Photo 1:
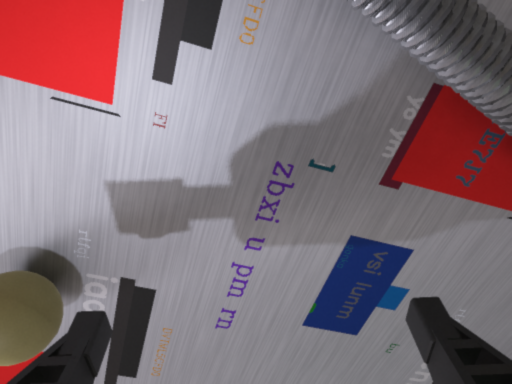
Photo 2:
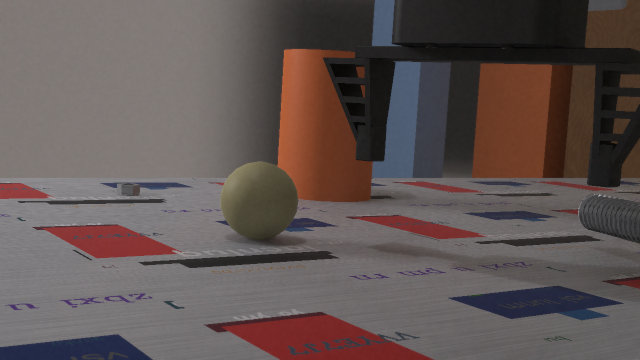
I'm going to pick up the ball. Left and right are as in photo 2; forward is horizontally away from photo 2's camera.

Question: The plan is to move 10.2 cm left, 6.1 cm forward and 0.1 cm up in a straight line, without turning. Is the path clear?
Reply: Yes
